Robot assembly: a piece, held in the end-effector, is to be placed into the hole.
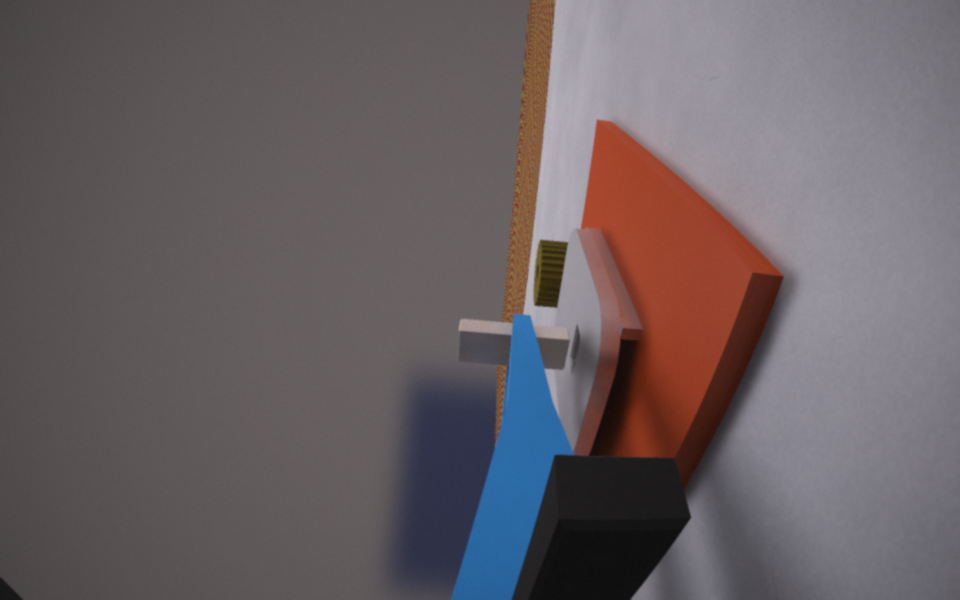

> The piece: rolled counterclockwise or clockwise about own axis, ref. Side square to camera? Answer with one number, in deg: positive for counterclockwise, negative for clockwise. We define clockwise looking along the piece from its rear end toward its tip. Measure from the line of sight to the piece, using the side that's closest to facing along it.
-36
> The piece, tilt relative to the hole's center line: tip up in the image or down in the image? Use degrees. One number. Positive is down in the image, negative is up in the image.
0
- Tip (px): [566, 349]
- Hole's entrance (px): [574, 349]
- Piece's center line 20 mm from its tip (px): [496, 343]
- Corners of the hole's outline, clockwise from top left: [577, 324], [580, 339], [572, 373], [569, 358]
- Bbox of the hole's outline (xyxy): [569, 324, 580, 373]
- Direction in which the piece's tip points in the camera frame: [1.00, 0.09, -0.02]
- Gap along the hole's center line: 2.4 mm
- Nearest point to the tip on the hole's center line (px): [566, 348]
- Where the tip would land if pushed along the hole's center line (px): [574, 349]
